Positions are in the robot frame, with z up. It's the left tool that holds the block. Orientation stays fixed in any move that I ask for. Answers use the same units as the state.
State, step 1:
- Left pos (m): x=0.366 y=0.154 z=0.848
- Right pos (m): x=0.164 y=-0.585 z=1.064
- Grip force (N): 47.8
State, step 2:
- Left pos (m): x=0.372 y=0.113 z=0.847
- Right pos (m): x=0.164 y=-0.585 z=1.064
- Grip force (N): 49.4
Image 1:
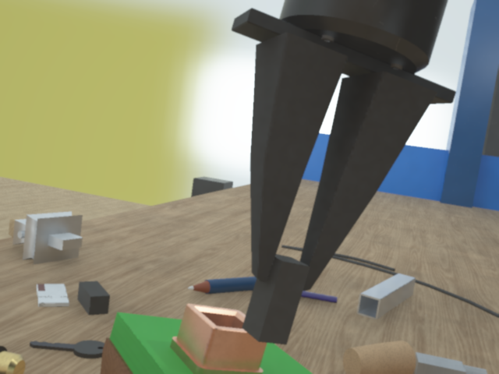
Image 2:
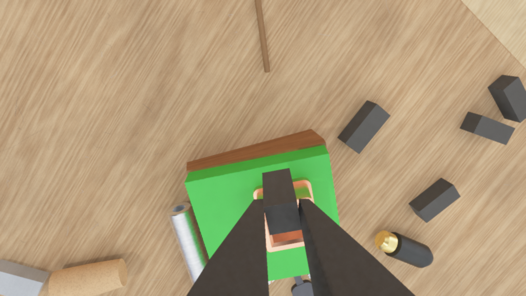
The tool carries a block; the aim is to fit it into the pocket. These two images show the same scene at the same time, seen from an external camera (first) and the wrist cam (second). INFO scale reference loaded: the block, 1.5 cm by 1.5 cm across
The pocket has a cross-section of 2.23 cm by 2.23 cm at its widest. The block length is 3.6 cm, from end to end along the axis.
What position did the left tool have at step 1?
x=0.366 y=0.154 z=0.848
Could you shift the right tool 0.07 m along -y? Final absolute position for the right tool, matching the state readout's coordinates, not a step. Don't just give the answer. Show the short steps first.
Now at x=0.164 y=-0.585 z=1.064
Move by x=0.000 y=-0.070 z=0.000
x: 0.164 + 0.000 = 0.164
y: -0.585 - 0.070 = -0.655
z: 1.064 + 0.000 = 1.064
=> x=0.164 y=-0.655 z=1.064
